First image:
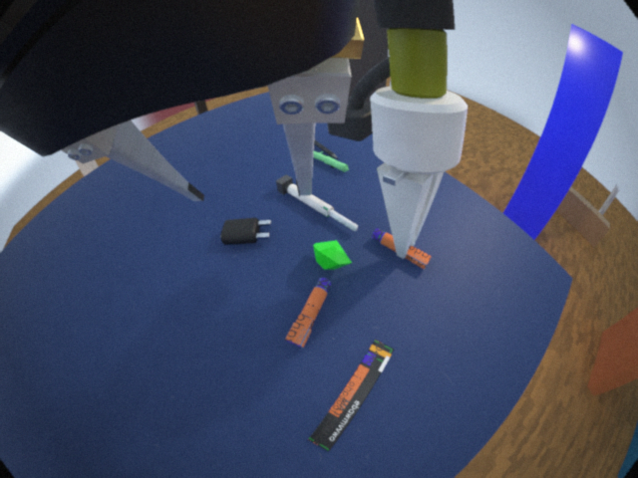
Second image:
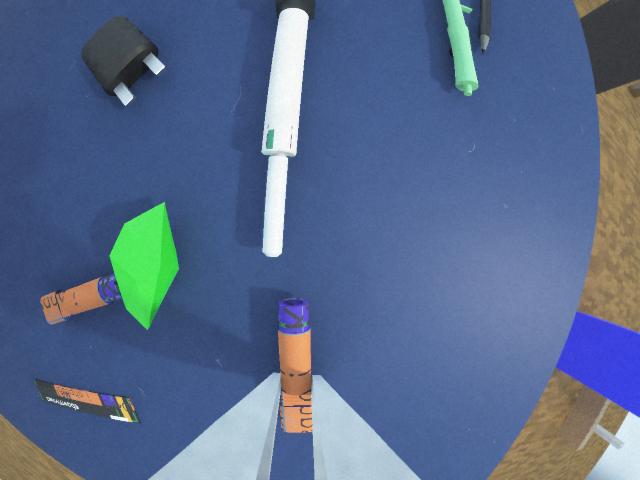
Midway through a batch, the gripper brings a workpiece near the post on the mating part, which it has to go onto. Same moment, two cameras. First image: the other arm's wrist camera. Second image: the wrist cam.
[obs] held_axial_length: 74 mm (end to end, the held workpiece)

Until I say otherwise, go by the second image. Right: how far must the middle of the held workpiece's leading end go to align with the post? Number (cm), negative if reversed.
-1.0
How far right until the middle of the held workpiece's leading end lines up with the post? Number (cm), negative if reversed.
-1.0
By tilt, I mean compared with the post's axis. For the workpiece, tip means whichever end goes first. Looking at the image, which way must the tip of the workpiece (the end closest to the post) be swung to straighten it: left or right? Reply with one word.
right
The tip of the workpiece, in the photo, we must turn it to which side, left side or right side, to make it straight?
right
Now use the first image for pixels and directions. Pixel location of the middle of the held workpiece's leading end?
(374, 233)
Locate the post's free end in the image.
(356, 228)
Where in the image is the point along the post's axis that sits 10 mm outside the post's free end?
(363, 232)
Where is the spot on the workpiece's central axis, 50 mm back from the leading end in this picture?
(410, 252)
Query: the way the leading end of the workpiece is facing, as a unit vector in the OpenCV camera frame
[-0.77, -0.47, 0.43]
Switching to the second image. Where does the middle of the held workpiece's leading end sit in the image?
(293, 302)
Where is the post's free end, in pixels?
(272, 256)
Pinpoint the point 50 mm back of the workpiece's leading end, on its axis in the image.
(296, 394)
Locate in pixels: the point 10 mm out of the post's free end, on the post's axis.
(271, 278)
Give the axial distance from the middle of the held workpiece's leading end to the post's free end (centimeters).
2.0 cm
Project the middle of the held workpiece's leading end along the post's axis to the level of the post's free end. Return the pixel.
(295, 257)
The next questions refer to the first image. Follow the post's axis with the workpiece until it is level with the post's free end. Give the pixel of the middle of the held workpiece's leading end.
(361, 224)
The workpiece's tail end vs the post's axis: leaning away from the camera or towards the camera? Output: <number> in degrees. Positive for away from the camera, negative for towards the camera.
3.1
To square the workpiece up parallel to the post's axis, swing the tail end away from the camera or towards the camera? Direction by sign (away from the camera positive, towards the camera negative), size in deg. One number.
-3.1
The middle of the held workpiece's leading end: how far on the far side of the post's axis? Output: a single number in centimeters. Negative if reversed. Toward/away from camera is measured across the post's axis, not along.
0.7
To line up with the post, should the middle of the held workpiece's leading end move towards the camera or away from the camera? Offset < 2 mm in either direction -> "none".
Towards
